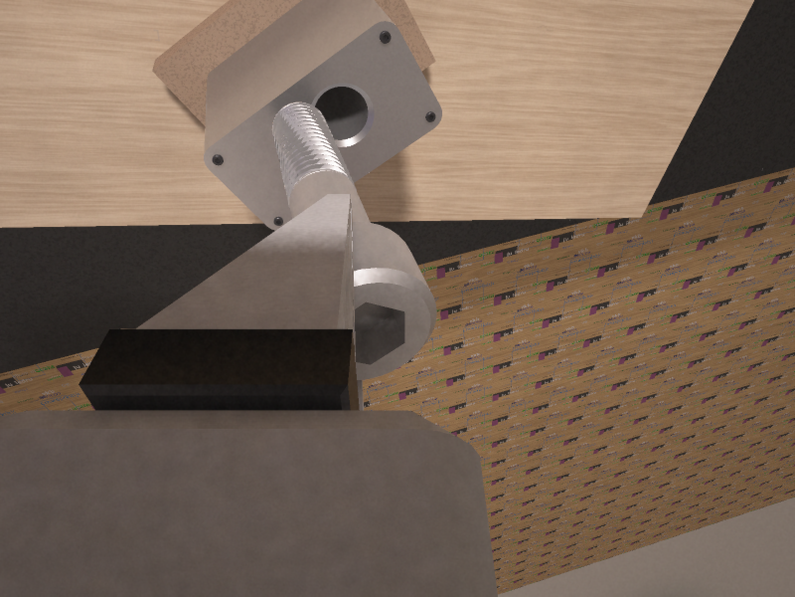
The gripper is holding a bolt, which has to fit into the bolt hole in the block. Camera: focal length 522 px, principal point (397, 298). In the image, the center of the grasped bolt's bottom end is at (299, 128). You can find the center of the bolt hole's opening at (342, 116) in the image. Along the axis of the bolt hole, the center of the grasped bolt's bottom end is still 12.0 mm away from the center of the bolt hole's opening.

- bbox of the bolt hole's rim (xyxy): [314, 88, 369, 142]
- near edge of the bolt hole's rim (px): (334, 89)
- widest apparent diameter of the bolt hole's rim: 55 px
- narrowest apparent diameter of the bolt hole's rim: 53 px
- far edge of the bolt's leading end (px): (308, 150)
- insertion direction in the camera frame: [-0.25, -0.66, 0.71]
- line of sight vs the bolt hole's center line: 25 degrees
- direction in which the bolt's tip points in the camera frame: [-0.27, -0.62, 0.73]
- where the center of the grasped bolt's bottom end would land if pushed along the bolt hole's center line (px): (295, 114)
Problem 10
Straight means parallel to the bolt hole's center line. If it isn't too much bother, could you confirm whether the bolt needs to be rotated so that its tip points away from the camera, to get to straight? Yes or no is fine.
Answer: No
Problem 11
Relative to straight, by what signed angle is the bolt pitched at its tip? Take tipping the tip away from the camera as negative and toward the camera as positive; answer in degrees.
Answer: -2°
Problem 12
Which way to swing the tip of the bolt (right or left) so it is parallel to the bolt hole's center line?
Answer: right
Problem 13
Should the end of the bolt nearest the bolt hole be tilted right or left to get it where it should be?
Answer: right
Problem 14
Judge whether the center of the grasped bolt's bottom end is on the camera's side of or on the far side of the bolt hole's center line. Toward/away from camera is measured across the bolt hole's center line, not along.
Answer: camera's side
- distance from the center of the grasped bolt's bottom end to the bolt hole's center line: 17.6 mm
